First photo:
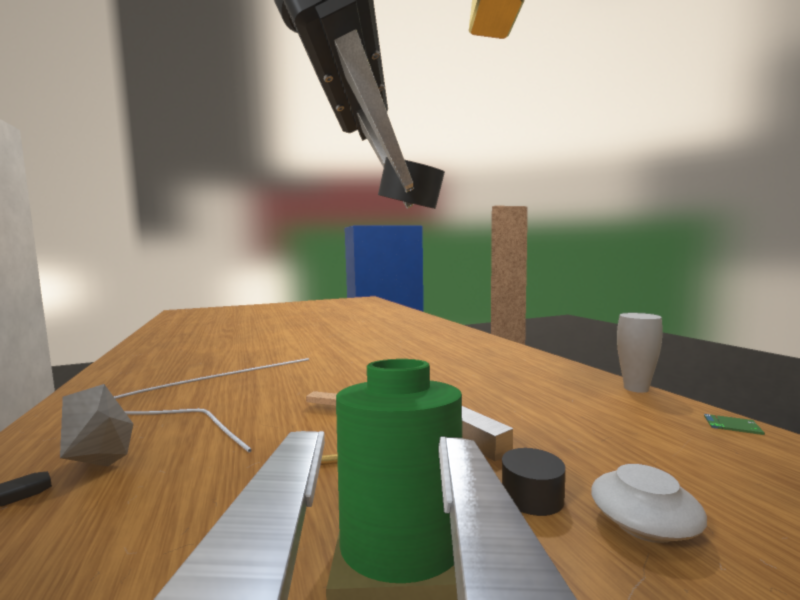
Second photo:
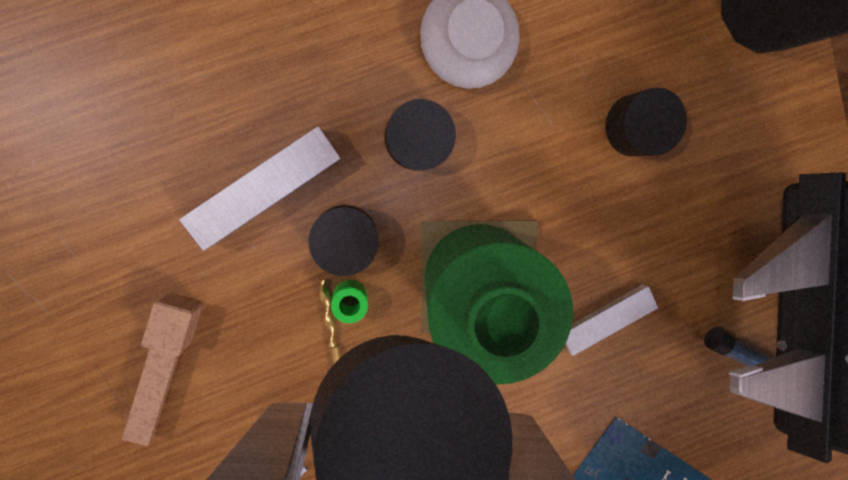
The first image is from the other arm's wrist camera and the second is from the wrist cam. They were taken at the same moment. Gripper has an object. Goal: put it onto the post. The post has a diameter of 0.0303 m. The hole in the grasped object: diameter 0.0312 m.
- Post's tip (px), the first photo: [398, 363]
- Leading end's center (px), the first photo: [406, 202]
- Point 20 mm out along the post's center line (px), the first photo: [397, 322]
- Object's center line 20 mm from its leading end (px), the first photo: [415, 166]
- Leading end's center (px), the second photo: [394, 418]
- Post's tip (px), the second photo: [506, 325]
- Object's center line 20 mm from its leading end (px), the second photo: [417, 445]
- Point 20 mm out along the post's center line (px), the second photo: [517, 343]
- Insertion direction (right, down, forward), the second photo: [-0.02, -0.14, 0.99]
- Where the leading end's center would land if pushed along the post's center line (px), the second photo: [403, 306]
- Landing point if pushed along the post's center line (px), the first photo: [410, 351]

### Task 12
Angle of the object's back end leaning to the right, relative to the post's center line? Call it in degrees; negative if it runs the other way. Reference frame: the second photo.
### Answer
17

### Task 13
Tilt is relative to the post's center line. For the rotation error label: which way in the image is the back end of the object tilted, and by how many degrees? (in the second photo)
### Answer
Right, 17°

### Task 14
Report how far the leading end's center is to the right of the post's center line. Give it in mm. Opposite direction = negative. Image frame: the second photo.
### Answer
-36

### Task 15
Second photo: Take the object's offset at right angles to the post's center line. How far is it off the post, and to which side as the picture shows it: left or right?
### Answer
36 mm to the left

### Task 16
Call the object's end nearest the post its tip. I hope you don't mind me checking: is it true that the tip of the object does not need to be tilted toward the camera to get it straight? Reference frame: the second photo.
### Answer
No

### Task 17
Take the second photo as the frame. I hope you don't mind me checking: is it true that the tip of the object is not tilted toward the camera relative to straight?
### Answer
Yes

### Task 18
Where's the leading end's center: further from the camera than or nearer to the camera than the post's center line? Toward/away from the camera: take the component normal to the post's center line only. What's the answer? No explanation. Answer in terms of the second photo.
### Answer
Nearer

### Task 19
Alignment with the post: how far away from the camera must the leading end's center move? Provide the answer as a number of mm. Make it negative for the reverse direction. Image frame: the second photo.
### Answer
18

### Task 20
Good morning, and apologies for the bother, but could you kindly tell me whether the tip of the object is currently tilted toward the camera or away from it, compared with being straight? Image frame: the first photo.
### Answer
Away
